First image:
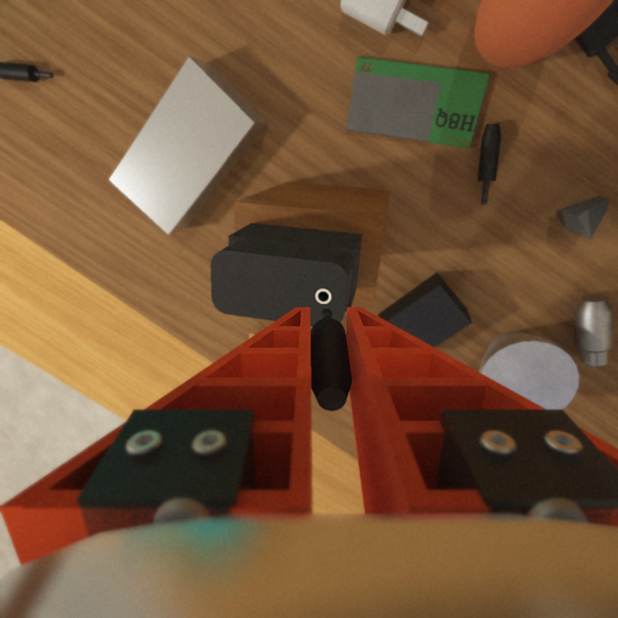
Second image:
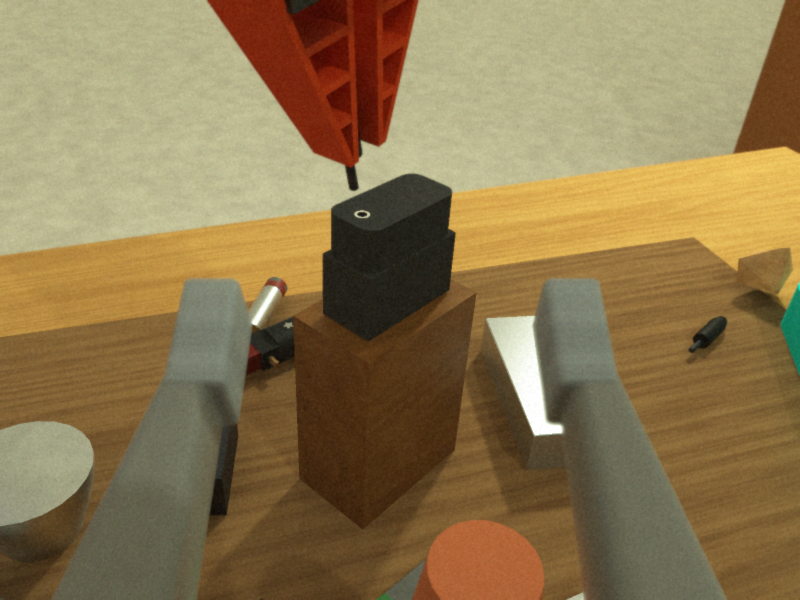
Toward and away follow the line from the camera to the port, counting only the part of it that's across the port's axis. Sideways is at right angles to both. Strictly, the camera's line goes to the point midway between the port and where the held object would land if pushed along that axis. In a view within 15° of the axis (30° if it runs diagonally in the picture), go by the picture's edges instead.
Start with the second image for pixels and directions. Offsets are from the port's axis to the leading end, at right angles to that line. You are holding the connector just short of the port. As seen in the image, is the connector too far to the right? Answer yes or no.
No
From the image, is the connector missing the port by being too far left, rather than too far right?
Yes
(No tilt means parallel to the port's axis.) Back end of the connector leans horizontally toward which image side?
Left
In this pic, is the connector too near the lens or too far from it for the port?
Too near
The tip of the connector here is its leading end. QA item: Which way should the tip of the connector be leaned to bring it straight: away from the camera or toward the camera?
The tip should be leaned 6° toward the camera.
